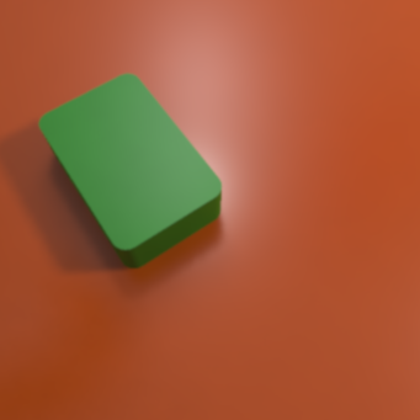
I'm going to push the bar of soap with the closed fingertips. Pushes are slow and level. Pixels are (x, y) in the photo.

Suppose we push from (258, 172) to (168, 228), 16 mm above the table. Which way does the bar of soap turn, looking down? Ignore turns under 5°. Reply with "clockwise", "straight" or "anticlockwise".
clockwise
